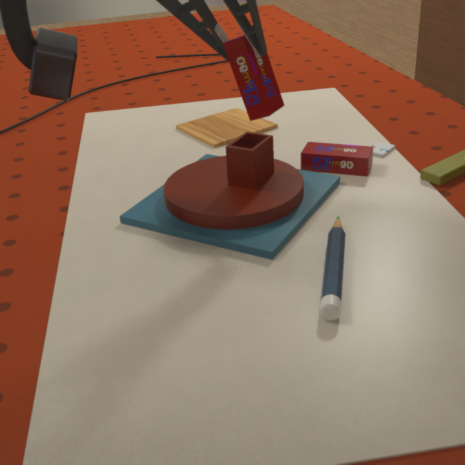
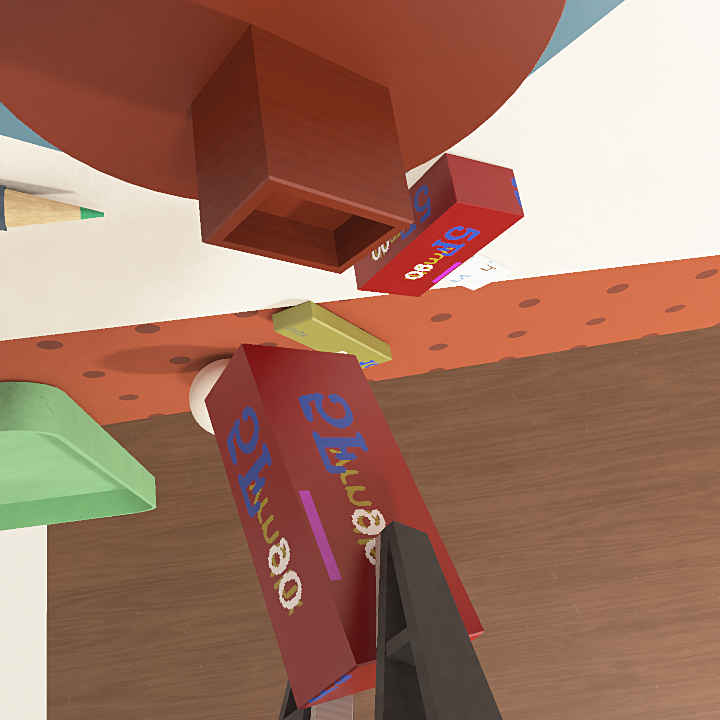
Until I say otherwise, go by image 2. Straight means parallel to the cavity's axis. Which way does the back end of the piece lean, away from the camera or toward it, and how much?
Toward the camera, 15 degrees.
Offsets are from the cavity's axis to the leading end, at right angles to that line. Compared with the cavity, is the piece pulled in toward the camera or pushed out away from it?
Pushed out
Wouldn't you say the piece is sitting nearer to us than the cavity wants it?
No
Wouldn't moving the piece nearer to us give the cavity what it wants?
Yes
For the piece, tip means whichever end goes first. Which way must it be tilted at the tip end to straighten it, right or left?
right
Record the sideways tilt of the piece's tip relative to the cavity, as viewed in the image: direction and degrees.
Left, 13°
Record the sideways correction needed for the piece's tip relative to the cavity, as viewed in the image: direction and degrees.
Right, 13°
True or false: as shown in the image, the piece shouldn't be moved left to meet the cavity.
True
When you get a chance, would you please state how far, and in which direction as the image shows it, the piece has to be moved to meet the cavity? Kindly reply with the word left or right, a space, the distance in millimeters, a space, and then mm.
right 7.6 mm
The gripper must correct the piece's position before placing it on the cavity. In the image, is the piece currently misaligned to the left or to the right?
To the left
